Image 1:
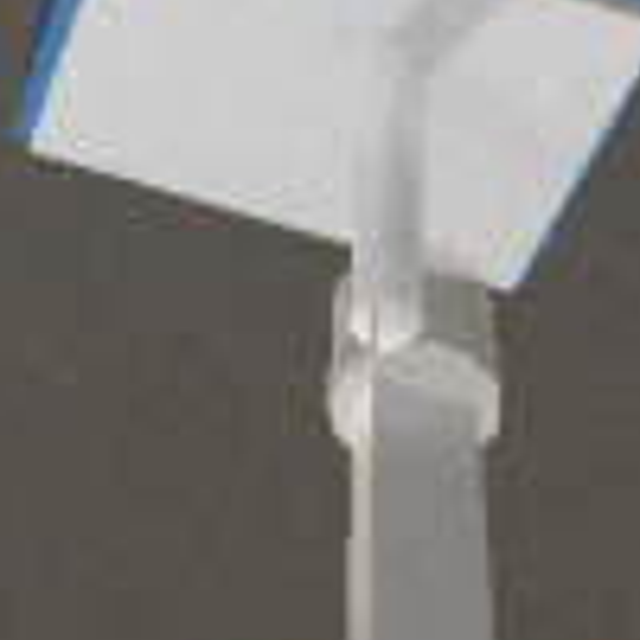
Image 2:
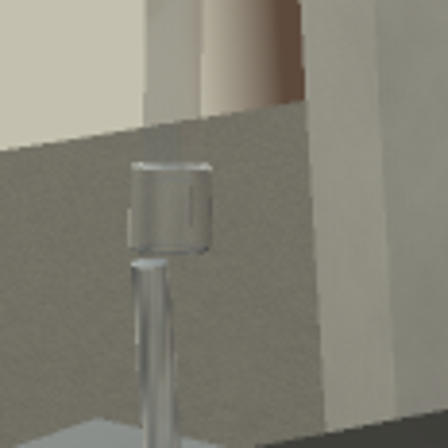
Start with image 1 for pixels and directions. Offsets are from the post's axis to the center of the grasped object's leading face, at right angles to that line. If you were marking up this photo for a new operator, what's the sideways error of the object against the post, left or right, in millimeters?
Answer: Right, 2.1 mm

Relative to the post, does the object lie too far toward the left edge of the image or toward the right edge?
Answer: It lies too far toward the right edge.

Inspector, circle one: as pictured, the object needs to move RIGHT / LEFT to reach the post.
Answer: Left

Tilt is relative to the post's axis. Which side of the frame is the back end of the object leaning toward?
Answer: Right

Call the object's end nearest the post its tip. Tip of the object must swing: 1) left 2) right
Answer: 2

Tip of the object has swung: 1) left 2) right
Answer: 1

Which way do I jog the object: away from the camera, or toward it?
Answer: away

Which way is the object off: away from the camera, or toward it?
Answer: toward

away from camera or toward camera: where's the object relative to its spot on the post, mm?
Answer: toward camera, 3.5 mm

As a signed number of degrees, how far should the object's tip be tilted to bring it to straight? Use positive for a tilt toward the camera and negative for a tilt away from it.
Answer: +8.1°
